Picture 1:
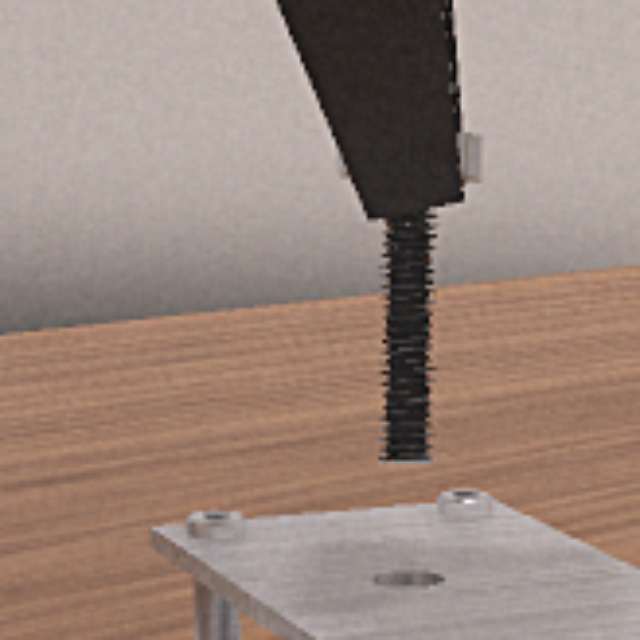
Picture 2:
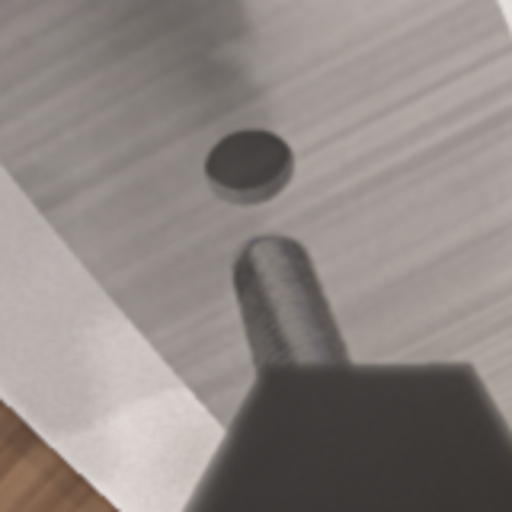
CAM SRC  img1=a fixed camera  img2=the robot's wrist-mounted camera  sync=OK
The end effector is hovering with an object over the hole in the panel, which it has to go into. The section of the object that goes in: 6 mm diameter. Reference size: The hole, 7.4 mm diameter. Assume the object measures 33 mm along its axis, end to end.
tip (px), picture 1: x=406, y=462
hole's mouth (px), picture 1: x=408, y=579
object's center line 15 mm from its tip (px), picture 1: x=408, y=313
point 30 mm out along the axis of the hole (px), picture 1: x=407, y=287
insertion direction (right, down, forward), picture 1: [-0.03, 0.98, 0.20]
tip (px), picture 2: x=271, y=266
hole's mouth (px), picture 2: x=249, y=168
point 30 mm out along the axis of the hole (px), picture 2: x=321, y=445
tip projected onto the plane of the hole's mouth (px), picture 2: x=248, y=172
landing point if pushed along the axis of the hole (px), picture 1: x=406, y=580
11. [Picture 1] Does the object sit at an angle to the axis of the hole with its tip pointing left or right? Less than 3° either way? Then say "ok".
ok
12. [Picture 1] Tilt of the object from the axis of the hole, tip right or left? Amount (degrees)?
0.8° left
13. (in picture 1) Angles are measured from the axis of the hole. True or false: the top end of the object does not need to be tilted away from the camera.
True
